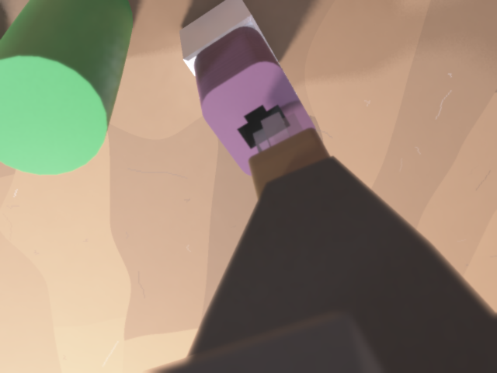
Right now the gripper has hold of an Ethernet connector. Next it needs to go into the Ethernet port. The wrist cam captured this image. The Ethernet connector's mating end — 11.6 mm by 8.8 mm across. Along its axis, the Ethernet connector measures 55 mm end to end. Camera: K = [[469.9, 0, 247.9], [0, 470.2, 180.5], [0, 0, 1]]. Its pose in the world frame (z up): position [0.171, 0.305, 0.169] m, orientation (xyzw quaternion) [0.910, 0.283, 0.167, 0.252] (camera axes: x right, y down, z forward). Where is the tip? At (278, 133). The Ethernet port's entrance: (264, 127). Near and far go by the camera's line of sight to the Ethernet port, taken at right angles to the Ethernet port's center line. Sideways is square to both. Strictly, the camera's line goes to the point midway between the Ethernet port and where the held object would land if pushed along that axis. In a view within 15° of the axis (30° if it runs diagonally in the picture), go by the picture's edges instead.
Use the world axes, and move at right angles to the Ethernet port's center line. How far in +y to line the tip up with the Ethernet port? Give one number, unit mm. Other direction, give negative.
-2.1
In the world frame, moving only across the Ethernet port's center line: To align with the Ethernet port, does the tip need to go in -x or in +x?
-x
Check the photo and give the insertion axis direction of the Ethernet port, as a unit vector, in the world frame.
[0.00, 0.00, -1.00]
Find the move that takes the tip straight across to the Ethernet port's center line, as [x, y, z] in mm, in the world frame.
[-2.1, -2.1, 0.0]
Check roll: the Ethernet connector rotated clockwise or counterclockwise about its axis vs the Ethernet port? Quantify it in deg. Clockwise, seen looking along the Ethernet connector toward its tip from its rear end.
Clockwise, 4 deg
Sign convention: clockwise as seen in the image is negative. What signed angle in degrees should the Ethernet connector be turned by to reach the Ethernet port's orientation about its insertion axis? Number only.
4
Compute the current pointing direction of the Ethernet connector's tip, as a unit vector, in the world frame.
[0.04, 0.01, -1.00]
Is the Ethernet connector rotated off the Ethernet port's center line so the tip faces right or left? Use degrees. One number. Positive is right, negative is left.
1
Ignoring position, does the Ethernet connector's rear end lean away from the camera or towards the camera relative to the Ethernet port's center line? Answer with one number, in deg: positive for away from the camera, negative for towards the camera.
-2
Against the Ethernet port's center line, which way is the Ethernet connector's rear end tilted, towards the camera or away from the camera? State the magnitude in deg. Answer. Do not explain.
Towards, 2 deg
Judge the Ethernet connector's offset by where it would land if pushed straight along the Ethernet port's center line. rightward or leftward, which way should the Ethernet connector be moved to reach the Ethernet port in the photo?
leftward
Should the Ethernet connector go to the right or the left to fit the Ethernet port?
It should go to the left.
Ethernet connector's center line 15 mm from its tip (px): (290, 163)
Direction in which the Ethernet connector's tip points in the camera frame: [-0.13, -0.54, 0.83]
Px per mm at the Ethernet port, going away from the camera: 3.3
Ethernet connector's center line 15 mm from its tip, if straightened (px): (292, 163)
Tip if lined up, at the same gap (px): (267, 135)
